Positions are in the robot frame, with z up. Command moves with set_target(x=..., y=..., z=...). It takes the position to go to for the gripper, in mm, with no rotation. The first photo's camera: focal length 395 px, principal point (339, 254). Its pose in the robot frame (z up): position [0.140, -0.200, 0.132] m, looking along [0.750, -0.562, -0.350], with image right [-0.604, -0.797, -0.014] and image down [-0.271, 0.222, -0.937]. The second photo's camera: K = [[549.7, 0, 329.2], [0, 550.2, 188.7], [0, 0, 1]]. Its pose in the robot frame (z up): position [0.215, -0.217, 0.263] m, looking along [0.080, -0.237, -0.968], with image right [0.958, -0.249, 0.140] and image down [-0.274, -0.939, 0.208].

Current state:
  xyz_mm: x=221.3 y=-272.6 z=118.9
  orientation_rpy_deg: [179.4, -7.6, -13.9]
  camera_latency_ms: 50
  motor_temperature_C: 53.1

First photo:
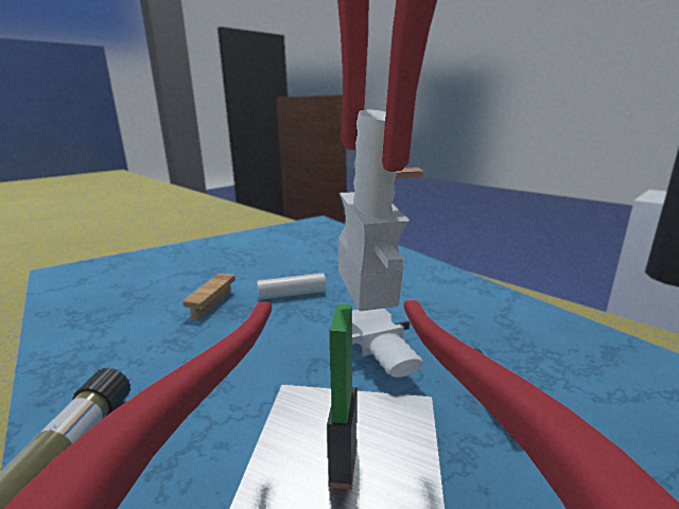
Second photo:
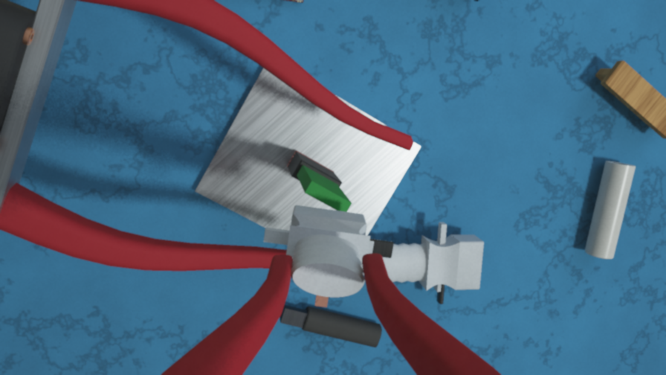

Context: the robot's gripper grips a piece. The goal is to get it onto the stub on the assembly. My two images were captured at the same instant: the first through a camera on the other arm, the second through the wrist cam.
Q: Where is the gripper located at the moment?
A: x=221.3 y=-272.6 z=118.9
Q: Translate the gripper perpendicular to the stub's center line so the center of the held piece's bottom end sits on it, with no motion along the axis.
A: set_target(x=225.2, y=-265.3, z=118.9)
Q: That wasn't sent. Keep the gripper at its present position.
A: set_target(x=221.3, y=-272.6, z=118.9)
